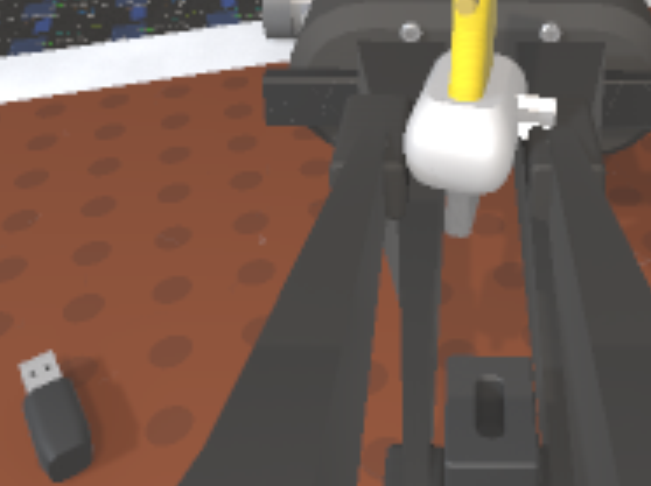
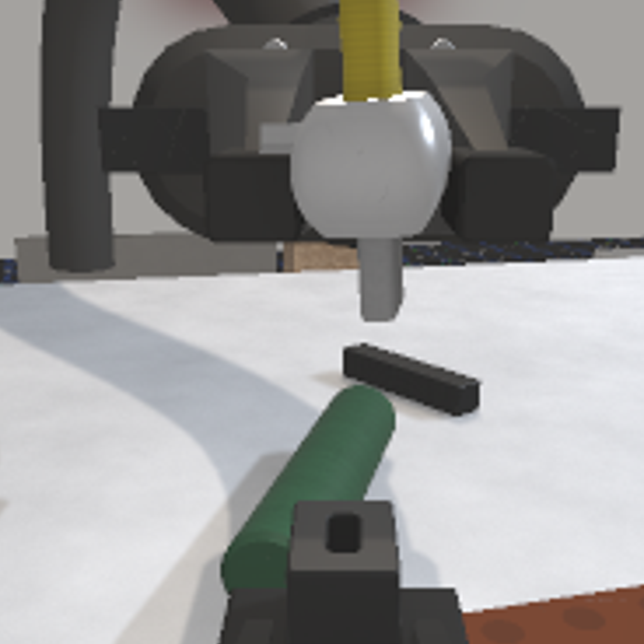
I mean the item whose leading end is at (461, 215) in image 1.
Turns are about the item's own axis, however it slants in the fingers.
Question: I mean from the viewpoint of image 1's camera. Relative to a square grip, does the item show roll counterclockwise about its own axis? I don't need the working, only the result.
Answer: no
